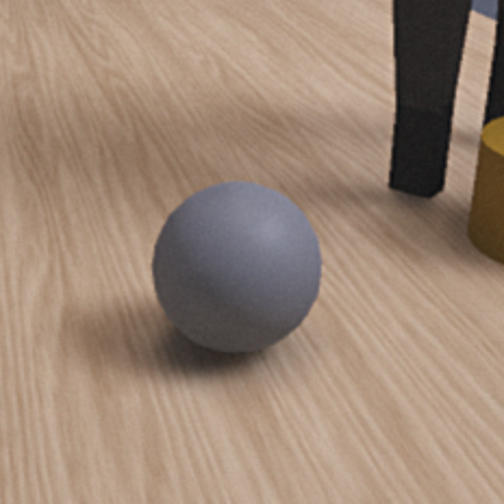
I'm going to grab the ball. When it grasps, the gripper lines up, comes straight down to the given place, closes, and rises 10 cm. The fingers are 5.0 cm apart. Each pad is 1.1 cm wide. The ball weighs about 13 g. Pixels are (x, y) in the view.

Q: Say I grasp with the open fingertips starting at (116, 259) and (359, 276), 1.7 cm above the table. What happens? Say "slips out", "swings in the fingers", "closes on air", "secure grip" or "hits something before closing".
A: secure grip
